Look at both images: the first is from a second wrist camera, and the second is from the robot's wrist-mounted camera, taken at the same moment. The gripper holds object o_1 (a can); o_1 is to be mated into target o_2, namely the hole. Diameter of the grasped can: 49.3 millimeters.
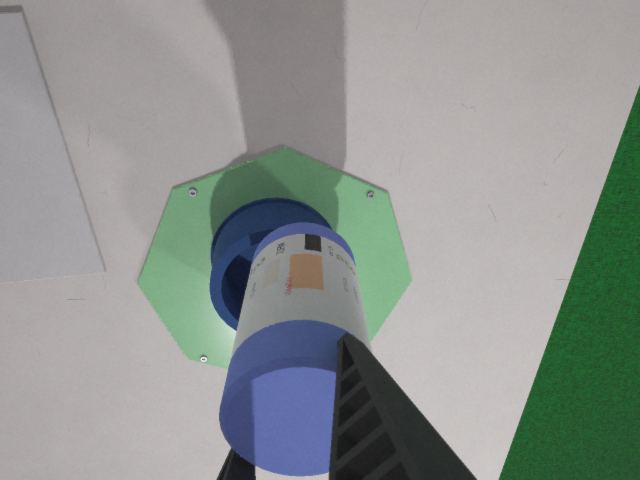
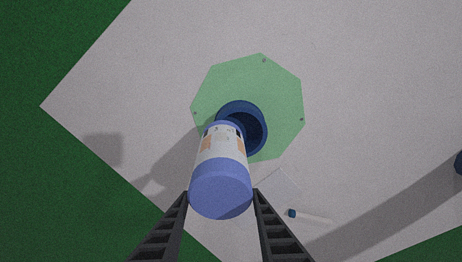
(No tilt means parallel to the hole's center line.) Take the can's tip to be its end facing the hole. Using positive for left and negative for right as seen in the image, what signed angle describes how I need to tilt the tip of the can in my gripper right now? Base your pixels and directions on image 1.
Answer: 6°
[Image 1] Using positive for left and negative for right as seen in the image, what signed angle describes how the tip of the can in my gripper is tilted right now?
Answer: -6°
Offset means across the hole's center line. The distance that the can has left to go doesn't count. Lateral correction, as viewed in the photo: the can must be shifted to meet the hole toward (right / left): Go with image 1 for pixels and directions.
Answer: Left
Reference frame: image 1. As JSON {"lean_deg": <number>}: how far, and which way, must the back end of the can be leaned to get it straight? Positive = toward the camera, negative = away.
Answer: {"lean_deg": -2}
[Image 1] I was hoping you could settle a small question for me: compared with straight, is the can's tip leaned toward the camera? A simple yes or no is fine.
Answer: No
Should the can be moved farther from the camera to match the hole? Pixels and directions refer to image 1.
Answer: Yes
